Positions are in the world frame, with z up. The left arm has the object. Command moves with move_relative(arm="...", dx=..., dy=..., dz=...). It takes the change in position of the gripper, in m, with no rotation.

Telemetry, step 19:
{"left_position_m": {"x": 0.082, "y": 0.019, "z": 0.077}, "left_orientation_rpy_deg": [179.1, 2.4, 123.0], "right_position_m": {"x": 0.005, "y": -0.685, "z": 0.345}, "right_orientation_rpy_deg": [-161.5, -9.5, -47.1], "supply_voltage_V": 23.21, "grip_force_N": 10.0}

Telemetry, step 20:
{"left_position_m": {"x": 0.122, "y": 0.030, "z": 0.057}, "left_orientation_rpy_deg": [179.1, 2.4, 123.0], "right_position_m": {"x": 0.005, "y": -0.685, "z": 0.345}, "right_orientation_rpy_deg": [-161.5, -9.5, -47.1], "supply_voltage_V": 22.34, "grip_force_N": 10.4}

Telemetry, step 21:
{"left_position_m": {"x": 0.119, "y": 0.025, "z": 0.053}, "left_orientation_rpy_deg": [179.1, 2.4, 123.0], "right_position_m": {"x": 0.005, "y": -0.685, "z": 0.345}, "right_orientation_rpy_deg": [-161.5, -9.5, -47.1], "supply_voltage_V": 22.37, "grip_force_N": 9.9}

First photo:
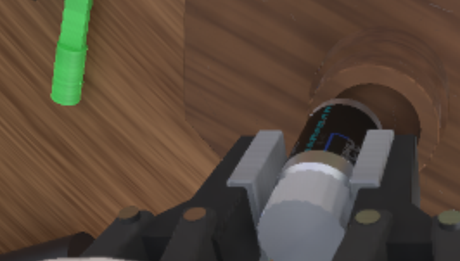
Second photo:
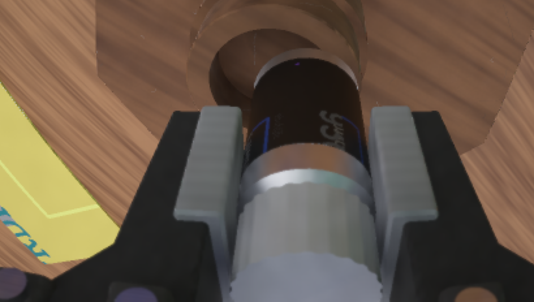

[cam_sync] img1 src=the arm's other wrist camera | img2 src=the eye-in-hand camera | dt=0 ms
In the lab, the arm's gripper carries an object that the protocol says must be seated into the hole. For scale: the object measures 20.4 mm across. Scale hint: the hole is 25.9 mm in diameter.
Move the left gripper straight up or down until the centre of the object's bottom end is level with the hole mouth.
move_relative(arm="left", dx=0.000, dy=0.000, dz=-0.001)
